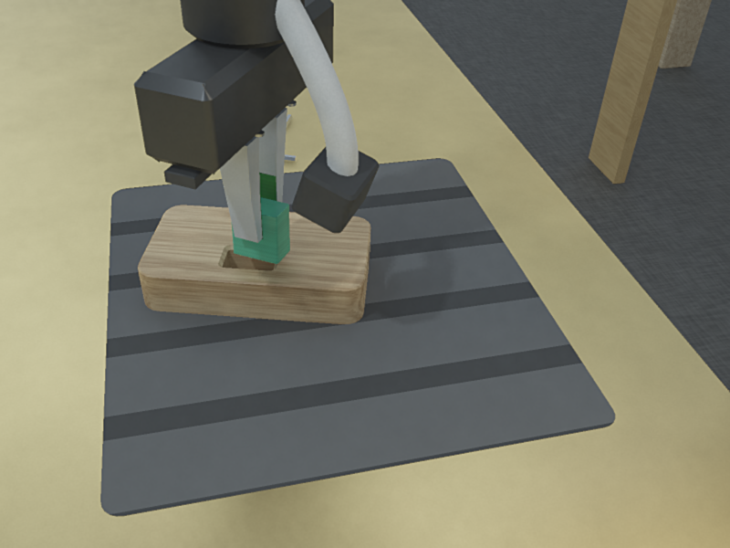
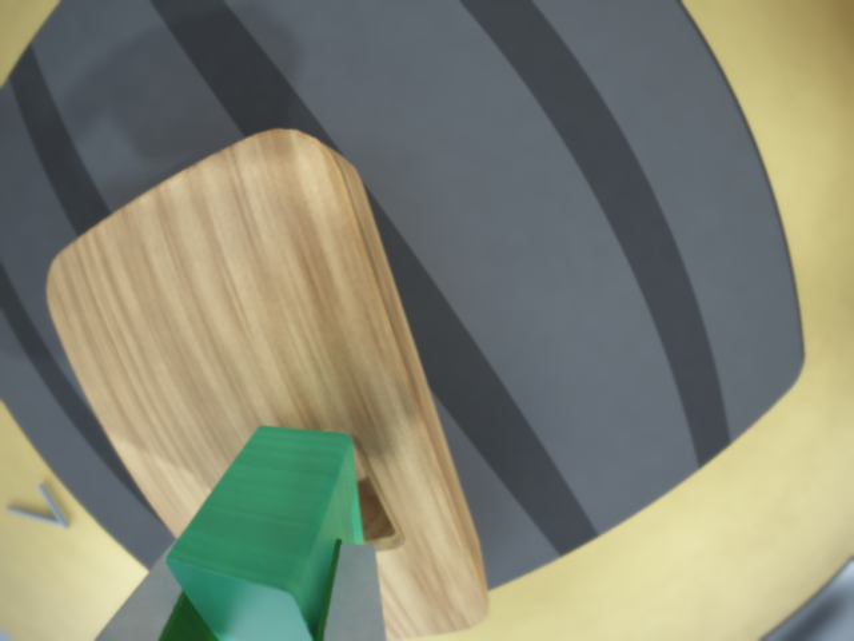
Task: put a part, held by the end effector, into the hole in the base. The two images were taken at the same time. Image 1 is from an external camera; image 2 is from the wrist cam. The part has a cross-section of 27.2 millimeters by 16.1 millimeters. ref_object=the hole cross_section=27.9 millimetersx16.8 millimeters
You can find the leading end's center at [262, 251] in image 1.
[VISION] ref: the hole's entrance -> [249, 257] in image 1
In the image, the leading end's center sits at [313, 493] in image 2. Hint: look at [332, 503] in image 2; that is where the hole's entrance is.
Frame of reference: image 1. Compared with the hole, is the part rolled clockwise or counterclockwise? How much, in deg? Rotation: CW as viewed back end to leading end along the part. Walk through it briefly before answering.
Across its leading end, its midline runs from [239, 246] to [284, 257]
Matched to the hole, that would run from [237, 249] to [286, 253]
So it's rolled about 17° clockwise
Final answer: Clockwise, 17 deg
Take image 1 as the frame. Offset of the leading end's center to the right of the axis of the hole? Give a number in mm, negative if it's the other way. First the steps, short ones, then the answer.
Leading end at [262, 251], hole at [249, 257]
Gap along the axis ≈ 4.8 mm
Pushed straight in, it lands at [262, 258]
Its miss has a component of 12.5 px right
Scale that way ≈ 1.85 px/mm
Offset = 12.5 / 1.85 = 6.8 mm
Final answer: 6.8
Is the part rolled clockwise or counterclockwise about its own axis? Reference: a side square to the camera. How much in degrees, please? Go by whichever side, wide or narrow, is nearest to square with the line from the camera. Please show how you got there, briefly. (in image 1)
Across its leading end, its midline runs from [239, 246] to [284, 257]
Square to the camera, that would run from [236, 252] to [287, 250]
So it's rolled about 29° clockwise
Final answer: Clockwise, 29 deg
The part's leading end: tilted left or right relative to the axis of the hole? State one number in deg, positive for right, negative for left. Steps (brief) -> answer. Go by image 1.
Leading end at [262, 251]
10 mm back along its center line: [261, 235]
If it were straight, that would be at [261, 236]
The difference has a component of 0.3 px right
At about 1.89 px/mm, that's 0.3 / 1.89 = 0.2 mm
Its back end leans asin(0.2 / 10) = 1° that way, so its leading end points left
Final answer: -1
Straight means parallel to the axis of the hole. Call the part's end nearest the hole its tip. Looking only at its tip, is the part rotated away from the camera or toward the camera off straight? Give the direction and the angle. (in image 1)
Toward the camera, 4°
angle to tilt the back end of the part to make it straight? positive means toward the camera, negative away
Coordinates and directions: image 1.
+4°
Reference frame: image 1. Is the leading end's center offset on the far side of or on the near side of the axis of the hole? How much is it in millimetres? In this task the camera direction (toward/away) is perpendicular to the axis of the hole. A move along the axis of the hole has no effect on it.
Near side, 1.7 mm
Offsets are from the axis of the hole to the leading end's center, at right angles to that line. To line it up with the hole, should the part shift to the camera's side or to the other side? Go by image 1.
the other side
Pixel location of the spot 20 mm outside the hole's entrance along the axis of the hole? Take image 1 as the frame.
[247, 227]
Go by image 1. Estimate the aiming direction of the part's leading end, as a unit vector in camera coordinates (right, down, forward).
[-0.04, 0.83, 0.56]
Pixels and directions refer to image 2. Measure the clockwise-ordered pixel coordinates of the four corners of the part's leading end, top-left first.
[255, 423], [351, 432], [364, 547], [285, 536]
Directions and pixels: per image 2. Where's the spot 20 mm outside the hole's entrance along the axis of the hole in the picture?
[312, 586]
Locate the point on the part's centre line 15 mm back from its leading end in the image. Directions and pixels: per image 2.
[286, 558]
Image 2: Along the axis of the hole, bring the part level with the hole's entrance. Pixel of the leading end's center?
[318, 475]
